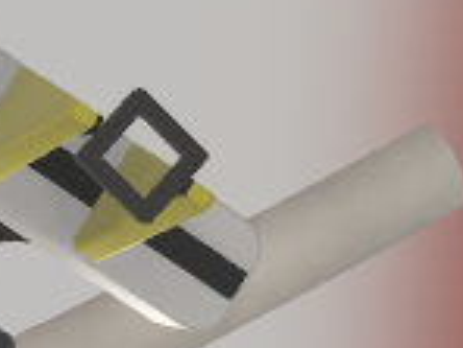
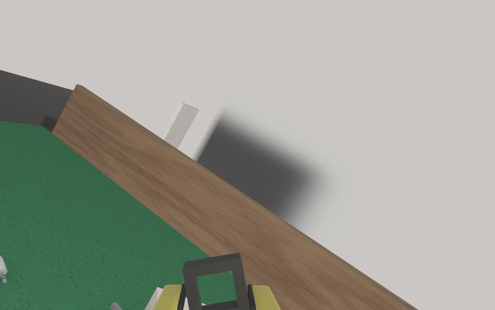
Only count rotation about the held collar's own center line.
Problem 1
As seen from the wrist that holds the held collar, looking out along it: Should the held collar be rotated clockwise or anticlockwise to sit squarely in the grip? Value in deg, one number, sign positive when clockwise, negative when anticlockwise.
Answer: 10
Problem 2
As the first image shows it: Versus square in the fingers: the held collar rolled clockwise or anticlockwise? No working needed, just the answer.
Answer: Clockwise
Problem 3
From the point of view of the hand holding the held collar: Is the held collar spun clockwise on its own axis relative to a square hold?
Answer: No
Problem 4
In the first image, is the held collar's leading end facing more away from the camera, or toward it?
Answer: Toward
